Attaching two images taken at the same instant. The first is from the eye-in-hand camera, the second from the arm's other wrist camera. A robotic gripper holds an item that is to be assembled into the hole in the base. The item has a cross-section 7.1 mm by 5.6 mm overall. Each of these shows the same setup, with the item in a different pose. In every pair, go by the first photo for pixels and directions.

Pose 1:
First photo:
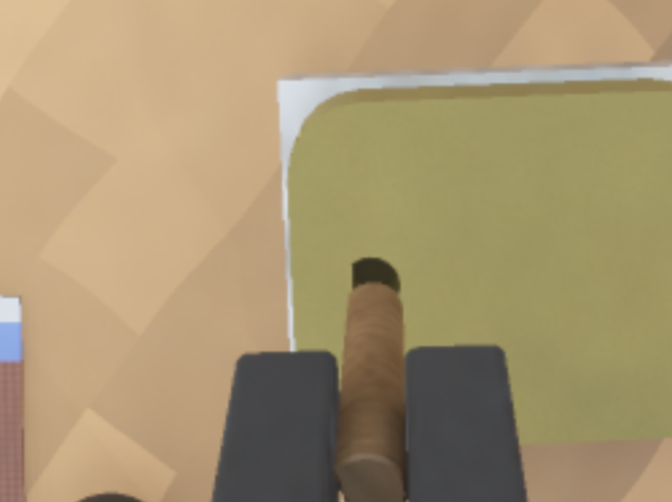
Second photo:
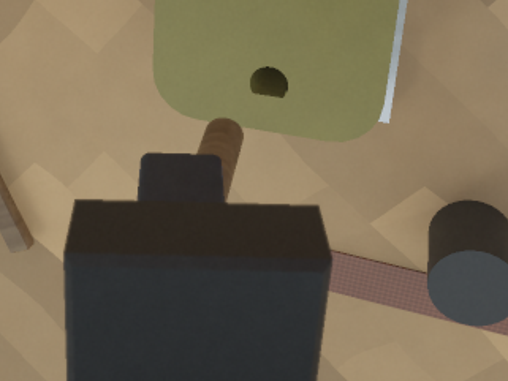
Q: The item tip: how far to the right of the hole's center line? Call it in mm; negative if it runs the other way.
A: 0.0

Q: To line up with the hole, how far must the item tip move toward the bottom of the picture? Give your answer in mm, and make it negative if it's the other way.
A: 3.5

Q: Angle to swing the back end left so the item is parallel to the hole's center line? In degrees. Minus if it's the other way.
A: -2

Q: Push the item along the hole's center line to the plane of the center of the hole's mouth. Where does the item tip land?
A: (370, 260)

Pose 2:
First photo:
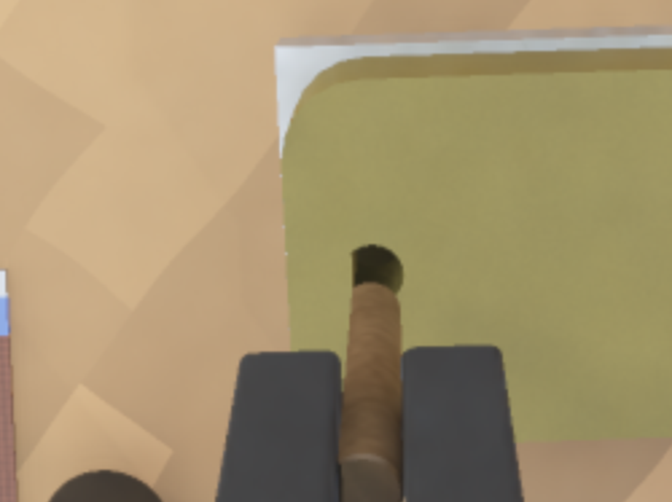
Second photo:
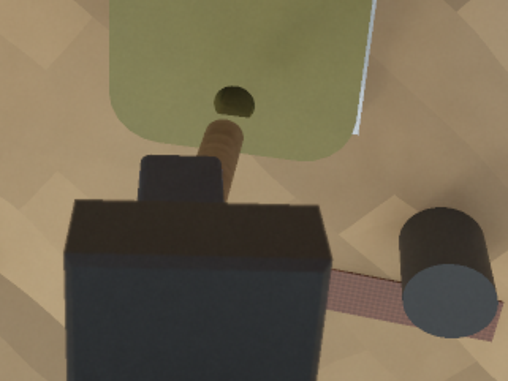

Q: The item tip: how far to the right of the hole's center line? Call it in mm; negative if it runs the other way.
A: 0.0

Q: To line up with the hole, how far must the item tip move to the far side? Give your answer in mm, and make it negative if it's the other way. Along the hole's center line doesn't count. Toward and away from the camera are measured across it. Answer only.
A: 0.0

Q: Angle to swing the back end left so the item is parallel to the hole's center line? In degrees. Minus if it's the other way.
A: 0

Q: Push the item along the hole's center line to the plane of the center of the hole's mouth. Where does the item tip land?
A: (372, 275)
